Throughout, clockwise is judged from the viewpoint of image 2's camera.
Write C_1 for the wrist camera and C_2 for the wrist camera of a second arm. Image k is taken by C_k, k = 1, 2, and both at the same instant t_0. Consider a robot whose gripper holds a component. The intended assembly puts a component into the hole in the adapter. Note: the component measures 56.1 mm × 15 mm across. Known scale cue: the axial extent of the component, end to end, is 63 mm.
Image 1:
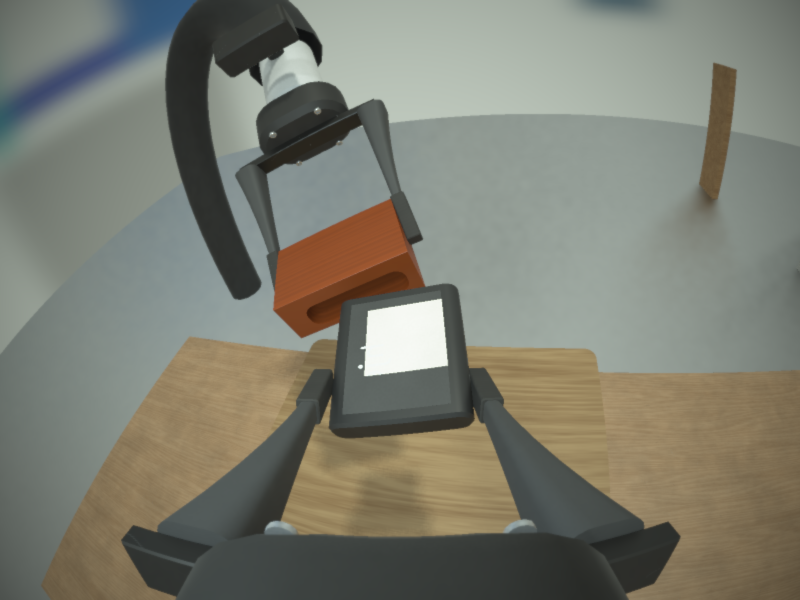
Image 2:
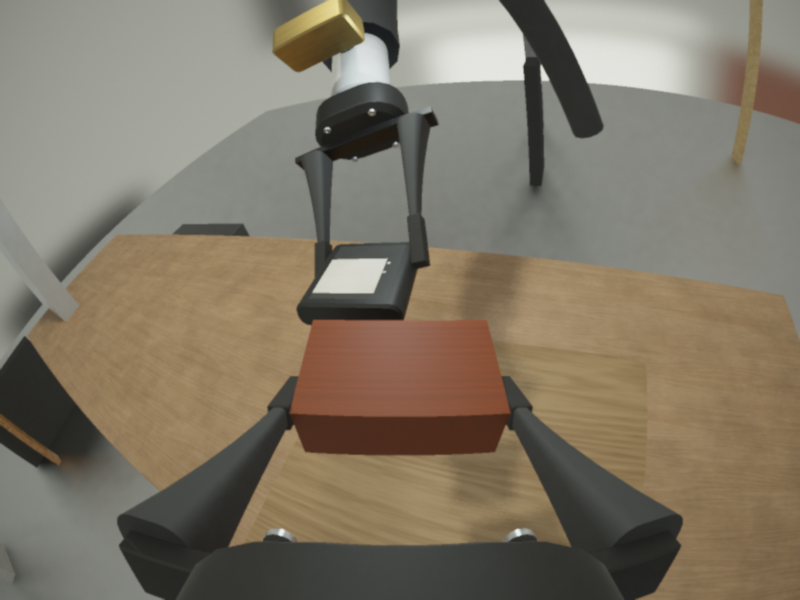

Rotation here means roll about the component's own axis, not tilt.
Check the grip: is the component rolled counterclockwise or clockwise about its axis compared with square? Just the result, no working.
Clockwise
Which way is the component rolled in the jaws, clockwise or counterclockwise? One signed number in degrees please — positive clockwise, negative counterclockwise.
14
